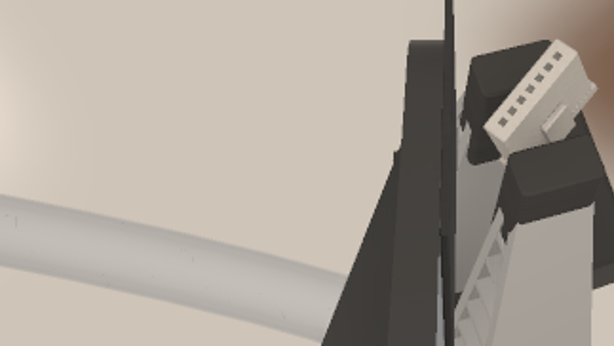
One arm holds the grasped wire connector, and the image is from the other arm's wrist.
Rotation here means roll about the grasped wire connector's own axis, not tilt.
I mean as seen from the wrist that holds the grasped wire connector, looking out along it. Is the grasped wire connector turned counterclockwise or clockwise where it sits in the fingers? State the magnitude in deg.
clockwise, 29.9°

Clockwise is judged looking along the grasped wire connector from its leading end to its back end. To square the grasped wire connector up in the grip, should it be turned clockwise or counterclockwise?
clockwise

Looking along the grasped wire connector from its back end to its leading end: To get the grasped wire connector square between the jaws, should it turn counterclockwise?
yes

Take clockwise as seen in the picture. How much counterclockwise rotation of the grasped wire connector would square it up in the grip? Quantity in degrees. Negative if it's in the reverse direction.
-29.9
